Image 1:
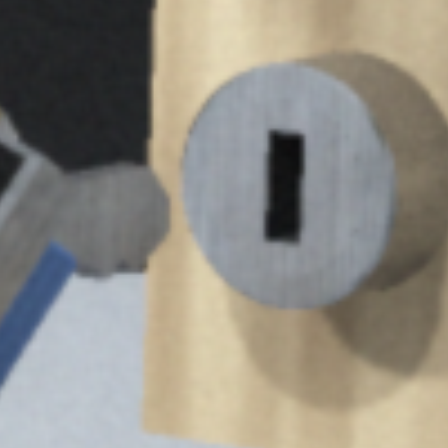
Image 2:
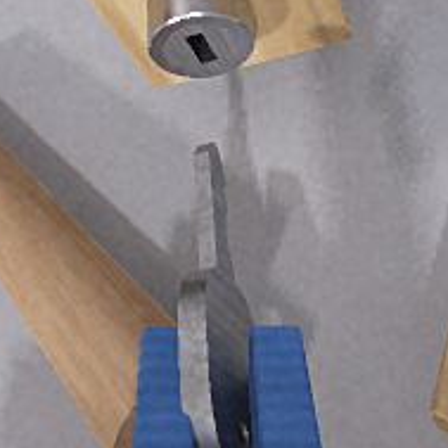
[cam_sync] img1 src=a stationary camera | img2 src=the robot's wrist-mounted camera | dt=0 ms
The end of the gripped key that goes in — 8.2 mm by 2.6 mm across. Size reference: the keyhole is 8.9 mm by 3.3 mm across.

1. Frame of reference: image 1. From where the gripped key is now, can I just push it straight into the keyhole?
Yes. It's lined up and straight, so push it straight in.
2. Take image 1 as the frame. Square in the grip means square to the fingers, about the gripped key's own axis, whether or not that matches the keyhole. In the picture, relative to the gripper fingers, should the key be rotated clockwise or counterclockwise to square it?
It should be rotated clockwise.
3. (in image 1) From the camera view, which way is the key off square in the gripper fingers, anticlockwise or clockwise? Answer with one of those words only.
anticlockwise
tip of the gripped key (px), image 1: (155, 214)
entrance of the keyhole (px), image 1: (284, 187)
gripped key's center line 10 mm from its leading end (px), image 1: (85, 230)
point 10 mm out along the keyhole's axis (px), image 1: (221, 201)
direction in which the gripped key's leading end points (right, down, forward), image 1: [0.50, -0.14, 0.86]
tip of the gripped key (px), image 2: (208, 147)
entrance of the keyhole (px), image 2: (201, 48)
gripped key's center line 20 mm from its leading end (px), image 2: (217, 274)
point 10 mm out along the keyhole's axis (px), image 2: (204, 95)
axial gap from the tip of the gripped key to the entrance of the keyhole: 19.8 mm
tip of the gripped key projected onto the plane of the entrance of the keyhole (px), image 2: (201, 48)
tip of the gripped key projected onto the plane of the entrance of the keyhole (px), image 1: (285, 185)
